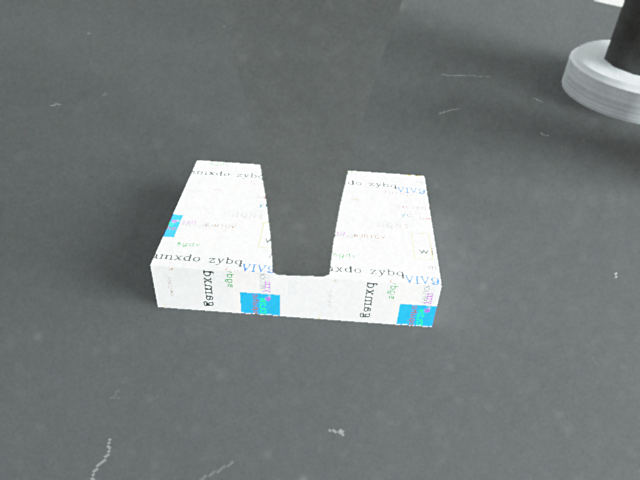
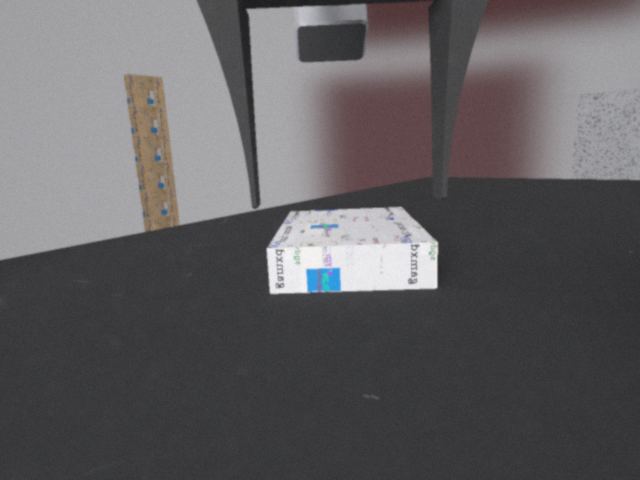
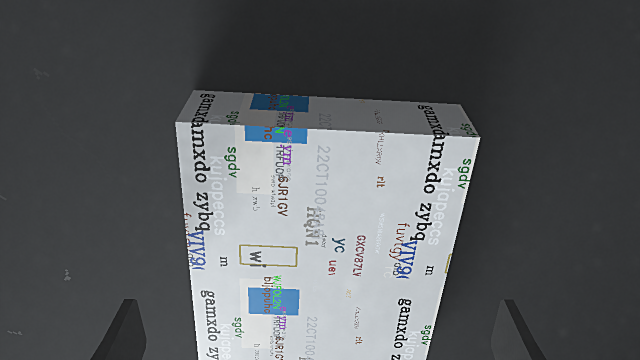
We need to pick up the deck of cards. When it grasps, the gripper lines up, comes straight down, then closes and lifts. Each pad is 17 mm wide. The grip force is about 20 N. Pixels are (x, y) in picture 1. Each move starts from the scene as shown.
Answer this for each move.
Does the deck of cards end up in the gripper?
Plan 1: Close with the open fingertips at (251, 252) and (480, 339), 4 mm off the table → No
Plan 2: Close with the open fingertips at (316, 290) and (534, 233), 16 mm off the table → No
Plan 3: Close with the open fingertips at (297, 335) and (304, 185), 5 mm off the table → Yes
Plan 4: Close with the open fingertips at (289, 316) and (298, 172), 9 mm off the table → Yes
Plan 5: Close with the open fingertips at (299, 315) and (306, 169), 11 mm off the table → Yes
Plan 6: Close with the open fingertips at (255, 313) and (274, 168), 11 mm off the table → Yes
